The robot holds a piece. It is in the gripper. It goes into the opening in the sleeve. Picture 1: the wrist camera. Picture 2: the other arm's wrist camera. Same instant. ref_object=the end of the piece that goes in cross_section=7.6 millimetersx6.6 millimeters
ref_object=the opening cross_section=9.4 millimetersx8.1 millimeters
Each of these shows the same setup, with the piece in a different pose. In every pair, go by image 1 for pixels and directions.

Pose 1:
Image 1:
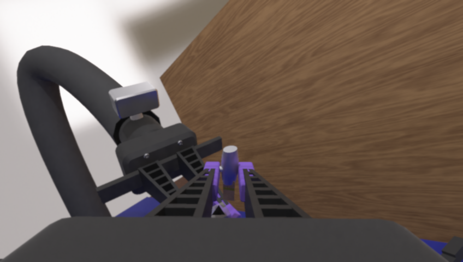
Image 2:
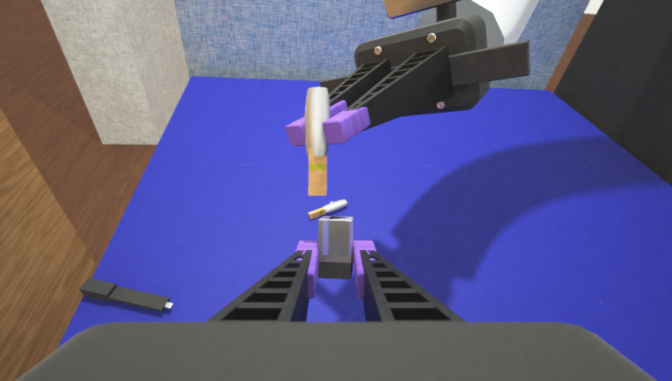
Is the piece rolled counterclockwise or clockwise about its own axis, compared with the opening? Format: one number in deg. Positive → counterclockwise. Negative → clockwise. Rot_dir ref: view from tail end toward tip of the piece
-11
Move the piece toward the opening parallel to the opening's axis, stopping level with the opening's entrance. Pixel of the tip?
[228, 206]
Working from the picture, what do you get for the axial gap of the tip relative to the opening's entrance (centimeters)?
0.93

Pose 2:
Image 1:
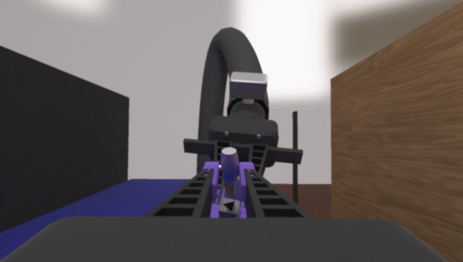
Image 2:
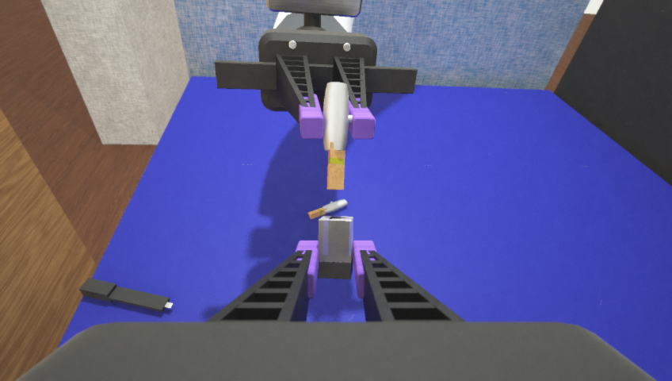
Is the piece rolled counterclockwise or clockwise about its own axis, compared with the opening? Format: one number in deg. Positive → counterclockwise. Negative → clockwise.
14
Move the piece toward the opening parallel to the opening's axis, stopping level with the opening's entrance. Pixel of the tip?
[231, 206]
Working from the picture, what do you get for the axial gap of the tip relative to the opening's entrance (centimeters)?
1.18

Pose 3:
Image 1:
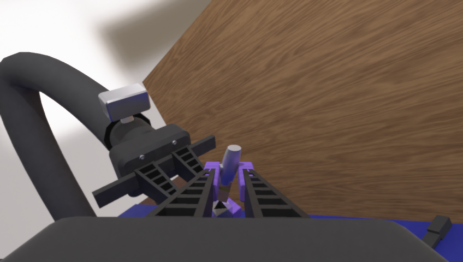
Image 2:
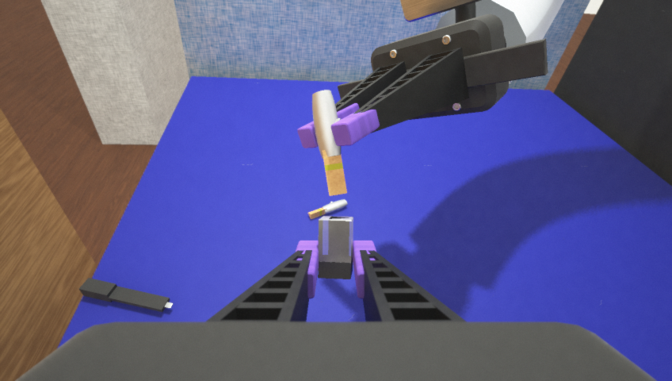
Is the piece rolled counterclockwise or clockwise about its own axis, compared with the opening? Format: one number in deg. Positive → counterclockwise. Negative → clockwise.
-16
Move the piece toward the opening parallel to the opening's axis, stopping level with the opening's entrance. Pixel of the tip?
[221, 207]
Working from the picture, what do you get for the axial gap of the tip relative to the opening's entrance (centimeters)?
0.95

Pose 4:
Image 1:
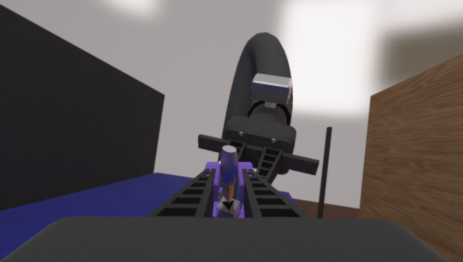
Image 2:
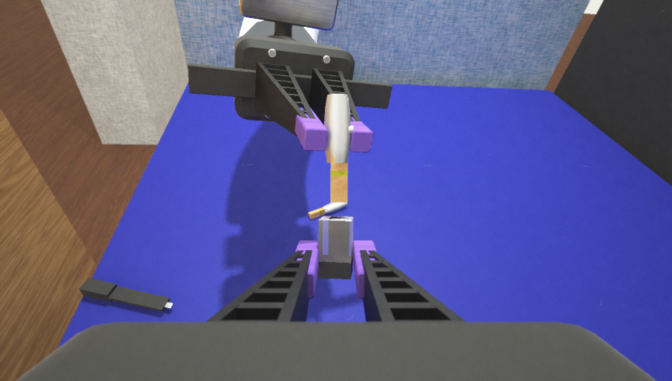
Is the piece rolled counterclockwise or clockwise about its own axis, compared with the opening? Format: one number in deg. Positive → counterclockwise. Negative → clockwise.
0
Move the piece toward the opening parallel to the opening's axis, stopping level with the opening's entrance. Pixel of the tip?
[228, 204]
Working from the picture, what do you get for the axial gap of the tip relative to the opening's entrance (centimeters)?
0.66

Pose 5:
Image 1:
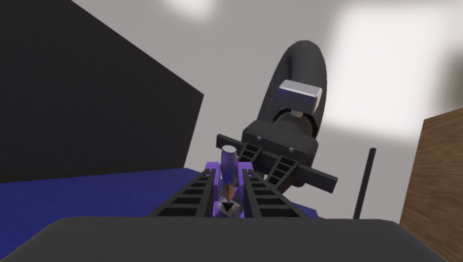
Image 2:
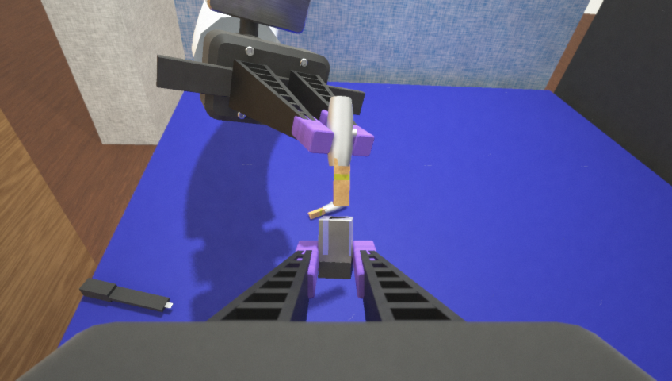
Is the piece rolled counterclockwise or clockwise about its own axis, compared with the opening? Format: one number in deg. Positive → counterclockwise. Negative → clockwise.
9
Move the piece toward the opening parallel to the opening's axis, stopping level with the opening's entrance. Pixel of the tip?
[228, 202]
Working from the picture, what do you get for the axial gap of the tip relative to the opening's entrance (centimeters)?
0.52

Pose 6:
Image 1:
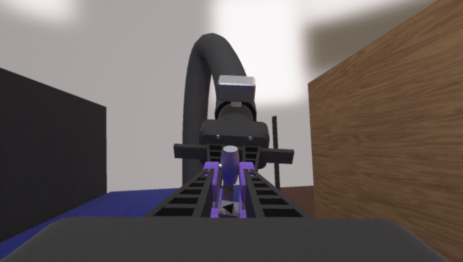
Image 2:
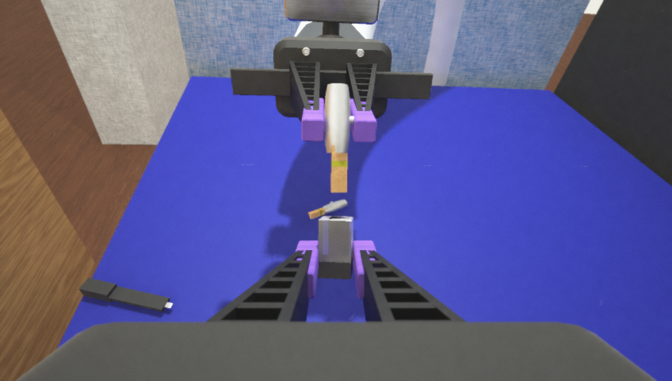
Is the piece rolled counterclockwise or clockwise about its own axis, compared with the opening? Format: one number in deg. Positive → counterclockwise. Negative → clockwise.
9
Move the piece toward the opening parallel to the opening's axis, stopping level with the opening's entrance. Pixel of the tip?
[229, 207]
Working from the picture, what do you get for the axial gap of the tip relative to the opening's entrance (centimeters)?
1.06
